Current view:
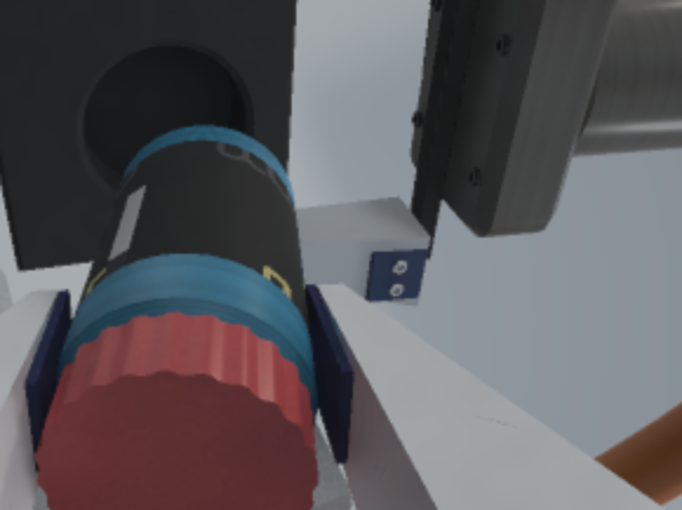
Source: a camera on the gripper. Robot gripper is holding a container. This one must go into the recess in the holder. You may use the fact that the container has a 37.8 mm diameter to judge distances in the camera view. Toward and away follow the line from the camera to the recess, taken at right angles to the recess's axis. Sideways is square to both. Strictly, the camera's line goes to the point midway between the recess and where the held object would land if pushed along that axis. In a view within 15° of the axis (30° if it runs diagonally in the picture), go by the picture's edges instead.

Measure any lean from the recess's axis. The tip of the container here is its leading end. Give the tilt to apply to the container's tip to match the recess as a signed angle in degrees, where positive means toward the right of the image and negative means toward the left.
-13°
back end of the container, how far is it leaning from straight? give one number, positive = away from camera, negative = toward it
-8°
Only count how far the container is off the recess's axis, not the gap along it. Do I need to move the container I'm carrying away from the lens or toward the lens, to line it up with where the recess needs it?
I need to move it toward the lens.
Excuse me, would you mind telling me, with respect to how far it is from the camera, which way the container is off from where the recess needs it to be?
Too far from the camera
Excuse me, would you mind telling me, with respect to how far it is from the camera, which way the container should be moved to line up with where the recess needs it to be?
Nearer the camera
